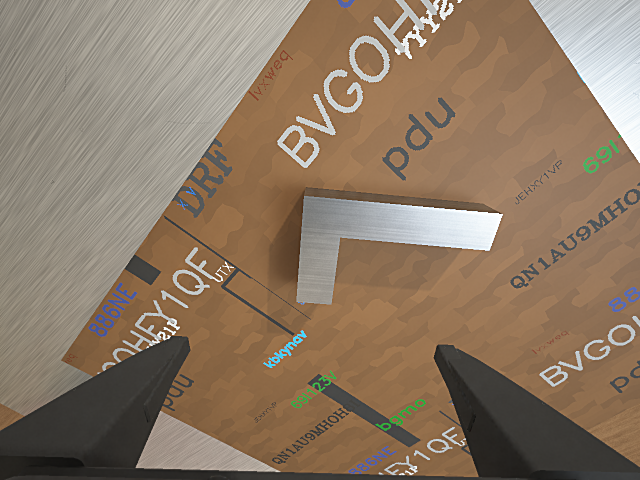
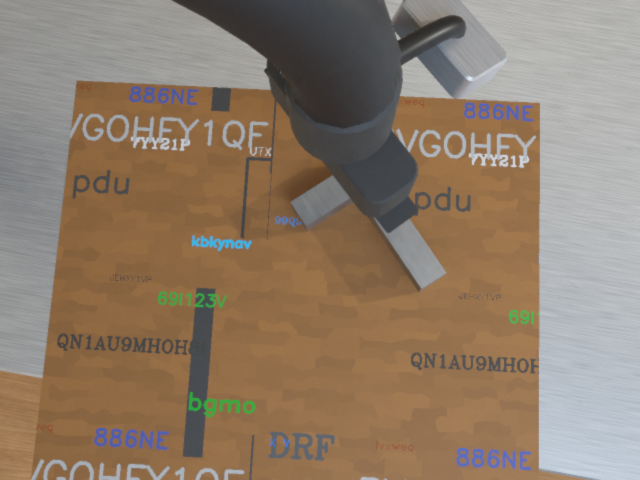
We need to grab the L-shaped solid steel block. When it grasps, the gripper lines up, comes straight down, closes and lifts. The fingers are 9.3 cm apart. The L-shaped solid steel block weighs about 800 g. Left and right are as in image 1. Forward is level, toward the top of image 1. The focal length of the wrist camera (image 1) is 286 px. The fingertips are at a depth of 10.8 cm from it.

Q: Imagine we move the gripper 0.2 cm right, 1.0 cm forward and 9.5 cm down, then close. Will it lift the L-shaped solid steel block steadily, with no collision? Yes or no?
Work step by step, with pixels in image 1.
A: Open fingertips: (249, 227) and (388, 232)
Their height above the table: 1.3 cm
Way in: a finger hits the L-shaped solid steel block at (400, 242).
Answer: No

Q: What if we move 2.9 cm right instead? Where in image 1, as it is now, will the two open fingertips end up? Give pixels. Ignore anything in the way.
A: (267, 343) and (511, 351)

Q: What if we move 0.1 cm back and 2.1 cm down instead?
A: (209, 311) and (417, 318)

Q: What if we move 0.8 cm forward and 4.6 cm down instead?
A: (225, 266) and (404, 272)

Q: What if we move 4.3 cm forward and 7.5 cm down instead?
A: (232, 185) and (398, 192)
